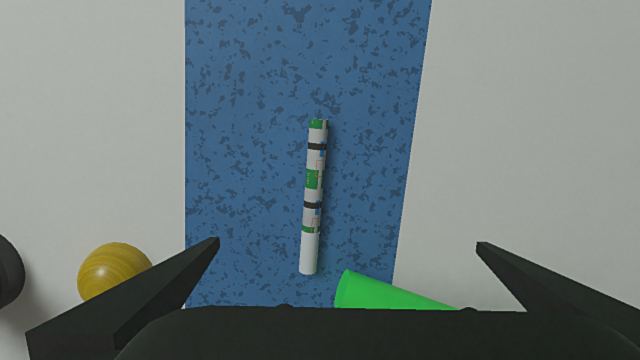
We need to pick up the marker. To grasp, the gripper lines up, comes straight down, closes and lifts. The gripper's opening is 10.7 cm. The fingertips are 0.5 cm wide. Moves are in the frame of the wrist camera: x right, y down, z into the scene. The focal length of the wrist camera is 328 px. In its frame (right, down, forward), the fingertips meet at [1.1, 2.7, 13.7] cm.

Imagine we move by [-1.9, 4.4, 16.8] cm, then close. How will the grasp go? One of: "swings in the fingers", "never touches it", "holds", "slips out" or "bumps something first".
holds

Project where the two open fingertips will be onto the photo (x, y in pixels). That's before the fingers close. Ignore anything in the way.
[254, 255] and [369, 257]

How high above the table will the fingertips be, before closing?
0.8 cm

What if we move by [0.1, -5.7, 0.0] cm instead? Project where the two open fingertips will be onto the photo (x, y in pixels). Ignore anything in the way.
[222, 105] and [478, 109]

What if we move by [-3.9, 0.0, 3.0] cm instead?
[161, 230] and [370, 234]

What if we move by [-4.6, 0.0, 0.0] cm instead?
[109, 242] and [364, 246]
